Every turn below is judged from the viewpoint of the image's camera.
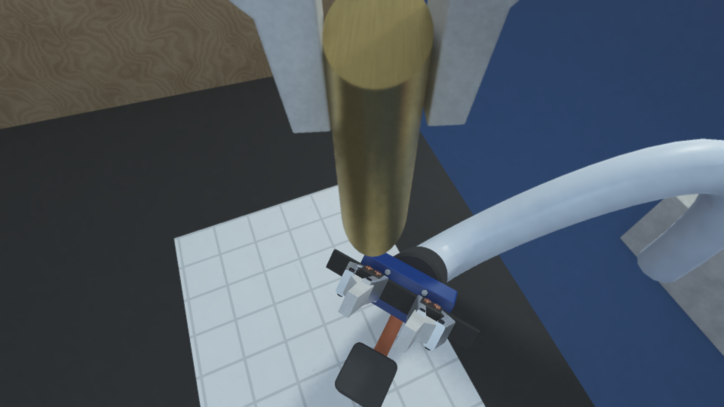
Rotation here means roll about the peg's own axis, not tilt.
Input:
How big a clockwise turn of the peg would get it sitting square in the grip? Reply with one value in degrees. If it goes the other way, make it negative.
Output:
-6.5

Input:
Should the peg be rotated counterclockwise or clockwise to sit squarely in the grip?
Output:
Counterclockwise

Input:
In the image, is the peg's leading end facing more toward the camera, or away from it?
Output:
Away
